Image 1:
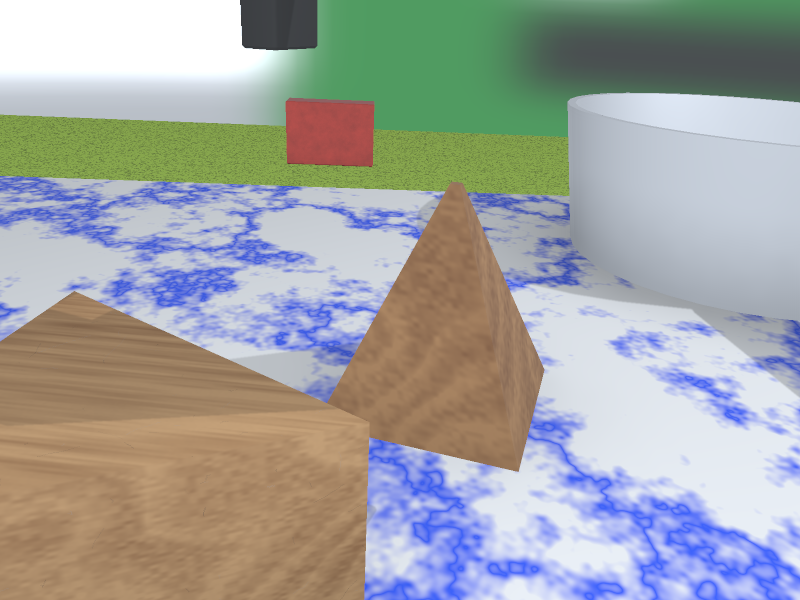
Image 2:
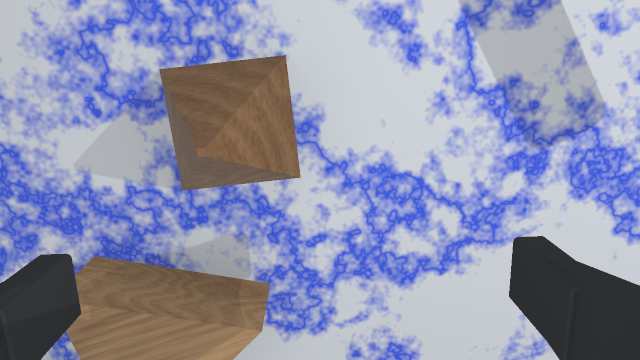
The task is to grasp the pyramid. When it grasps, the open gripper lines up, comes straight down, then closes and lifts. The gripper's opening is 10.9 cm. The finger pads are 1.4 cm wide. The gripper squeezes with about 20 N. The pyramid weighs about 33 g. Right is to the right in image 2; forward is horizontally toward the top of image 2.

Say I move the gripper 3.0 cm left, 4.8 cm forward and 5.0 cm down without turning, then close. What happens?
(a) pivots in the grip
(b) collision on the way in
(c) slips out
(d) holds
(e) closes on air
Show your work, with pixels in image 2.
Open fingertips: [38, 81] and [372, 70]
Their height above the table: 3.9 cm
Way in: clear.
Between the pads: nothing. They close 0.4 cm to the side of it.
Answer: e

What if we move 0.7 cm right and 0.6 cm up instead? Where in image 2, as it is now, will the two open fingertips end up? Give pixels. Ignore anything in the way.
[95, 296] and [550, 278]
